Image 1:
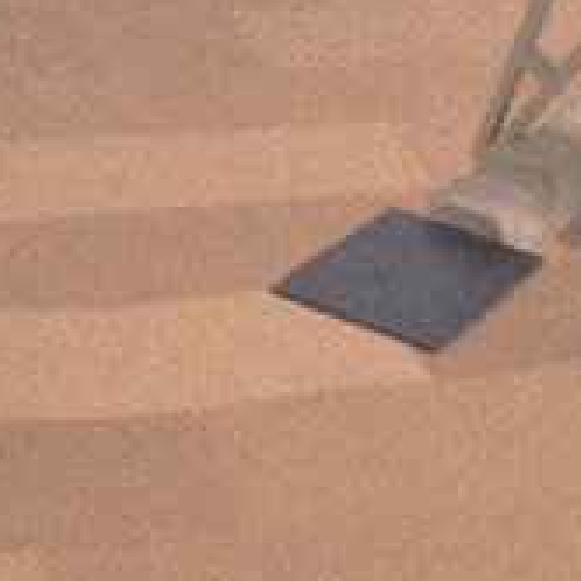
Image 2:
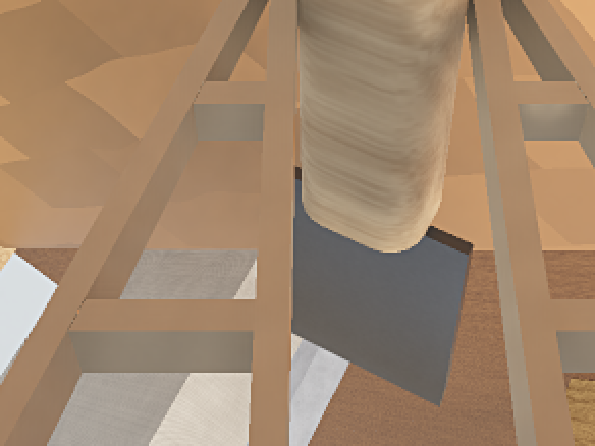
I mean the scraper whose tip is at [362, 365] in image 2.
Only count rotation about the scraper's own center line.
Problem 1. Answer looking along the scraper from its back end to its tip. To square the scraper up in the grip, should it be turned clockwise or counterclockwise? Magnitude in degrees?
Counterclockwise, 28 degrees
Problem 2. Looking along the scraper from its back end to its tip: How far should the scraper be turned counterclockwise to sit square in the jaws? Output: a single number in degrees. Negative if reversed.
28
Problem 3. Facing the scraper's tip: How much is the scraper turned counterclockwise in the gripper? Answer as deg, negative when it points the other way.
28
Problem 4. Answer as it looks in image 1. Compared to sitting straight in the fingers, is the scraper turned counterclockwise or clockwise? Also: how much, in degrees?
Counterclockwise, 28 degrees
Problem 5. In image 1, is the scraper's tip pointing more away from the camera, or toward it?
Toward
